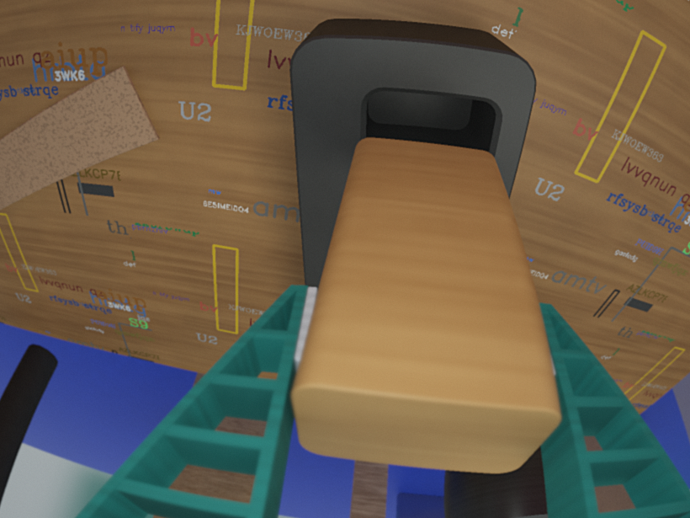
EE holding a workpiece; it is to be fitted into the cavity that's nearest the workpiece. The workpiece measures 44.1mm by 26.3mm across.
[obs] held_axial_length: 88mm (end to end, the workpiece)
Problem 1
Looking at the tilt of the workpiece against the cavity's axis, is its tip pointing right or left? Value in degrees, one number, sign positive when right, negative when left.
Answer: 3
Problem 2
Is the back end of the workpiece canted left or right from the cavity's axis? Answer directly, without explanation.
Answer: left
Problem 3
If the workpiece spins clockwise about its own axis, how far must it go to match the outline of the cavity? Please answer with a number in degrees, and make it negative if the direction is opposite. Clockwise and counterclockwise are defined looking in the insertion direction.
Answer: 0
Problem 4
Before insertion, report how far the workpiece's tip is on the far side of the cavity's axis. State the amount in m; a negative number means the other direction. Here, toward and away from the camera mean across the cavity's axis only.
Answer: 0.0050
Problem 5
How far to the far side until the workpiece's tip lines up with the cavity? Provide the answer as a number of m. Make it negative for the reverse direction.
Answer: -0.0050
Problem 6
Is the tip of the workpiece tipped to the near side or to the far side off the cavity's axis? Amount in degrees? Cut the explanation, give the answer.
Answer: far side, 1°
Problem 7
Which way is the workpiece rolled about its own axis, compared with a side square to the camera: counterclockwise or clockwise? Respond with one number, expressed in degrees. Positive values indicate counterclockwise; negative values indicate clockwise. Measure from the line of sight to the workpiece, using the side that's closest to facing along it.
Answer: -9
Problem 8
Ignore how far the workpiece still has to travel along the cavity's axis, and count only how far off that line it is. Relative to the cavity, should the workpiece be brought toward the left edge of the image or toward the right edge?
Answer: It should be brought toward the right edge.
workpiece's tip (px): (423, 179)
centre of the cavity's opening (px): (430, 133)
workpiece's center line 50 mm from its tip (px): (425, 287)
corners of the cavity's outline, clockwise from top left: (367, 91), (499, 105), (485, 174), (364, 163)
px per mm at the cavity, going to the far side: 2.5
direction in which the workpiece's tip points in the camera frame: [0.17, -0.74, 0.65]
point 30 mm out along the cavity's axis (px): (440, 172)
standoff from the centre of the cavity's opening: 0.0236 m
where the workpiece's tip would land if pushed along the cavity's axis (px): (418, 148)
